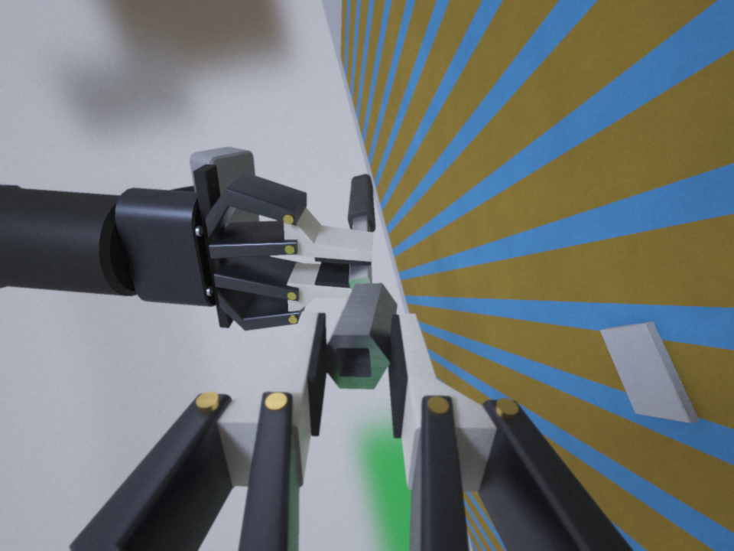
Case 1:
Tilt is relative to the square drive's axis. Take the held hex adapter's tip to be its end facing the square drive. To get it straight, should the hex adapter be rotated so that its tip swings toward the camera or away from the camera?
Toward the camera

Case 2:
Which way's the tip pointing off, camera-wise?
Away from the camera.

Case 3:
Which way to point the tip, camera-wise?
Toward the camera.

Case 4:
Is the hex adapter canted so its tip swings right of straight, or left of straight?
Right

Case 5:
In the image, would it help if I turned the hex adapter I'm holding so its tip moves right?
No

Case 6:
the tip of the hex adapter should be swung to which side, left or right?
left

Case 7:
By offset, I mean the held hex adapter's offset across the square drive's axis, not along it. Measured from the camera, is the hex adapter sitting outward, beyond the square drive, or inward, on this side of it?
Inward

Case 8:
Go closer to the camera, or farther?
Farther.

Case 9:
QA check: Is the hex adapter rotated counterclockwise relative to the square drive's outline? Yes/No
No

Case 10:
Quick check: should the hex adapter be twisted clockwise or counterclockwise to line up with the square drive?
counterclockwise

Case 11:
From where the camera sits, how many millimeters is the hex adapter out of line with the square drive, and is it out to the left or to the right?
4.2 mm, to the right

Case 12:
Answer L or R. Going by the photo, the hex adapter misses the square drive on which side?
R

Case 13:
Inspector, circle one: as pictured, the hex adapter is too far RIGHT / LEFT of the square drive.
Right
